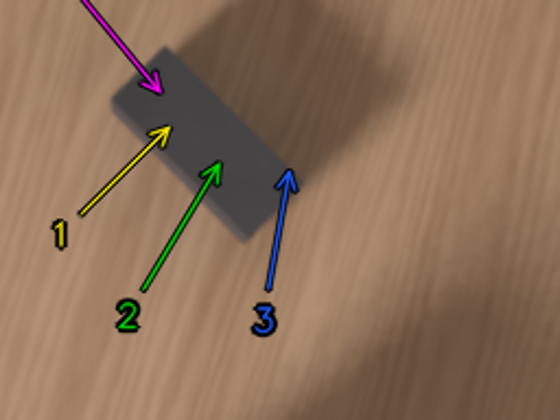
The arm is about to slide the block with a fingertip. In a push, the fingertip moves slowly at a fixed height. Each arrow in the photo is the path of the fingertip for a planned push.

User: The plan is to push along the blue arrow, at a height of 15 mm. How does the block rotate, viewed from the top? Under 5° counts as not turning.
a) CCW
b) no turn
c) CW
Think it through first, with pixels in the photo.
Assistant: The push goes from (268, 289) to (289, 171).
In the photo, it goes mostly up.
The center of mass is at (205, 146).
The push's line passes right of the center of mass.
Pushing up, right of the center of mass, turns it counterclockwise.
Answer: a
